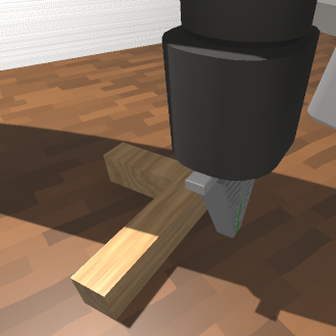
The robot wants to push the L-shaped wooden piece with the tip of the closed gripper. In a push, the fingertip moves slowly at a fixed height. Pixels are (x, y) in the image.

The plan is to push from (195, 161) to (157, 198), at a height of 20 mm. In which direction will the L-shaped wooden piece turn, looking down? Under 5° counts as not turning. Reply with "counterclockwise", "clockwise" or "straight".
straight
